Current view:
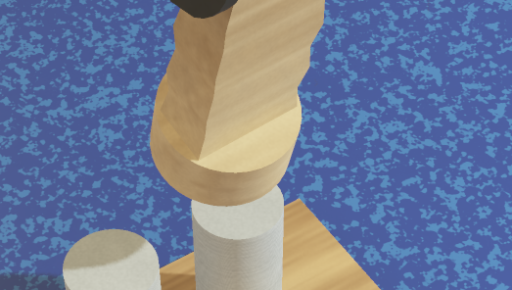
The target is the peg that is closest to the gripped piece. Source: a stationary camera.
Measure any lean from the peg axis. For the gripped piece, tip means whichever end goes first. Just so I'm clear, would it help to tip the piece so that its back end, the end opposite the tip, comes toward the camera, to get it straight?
No
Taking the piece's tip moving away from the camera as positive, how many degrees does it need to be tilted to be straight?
-12°
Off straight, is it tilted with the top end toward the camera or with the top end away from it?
Top toward
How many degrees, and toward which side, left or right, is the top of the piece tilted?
8 degrees, right
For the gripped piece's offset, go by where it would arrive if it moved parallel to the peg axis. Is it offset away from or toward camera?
Toward
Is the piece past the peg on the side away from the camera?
No
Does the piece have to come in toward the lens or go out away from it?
out
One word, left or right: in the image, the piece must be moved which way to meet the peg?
right
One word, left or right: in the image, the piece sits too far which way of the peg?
left
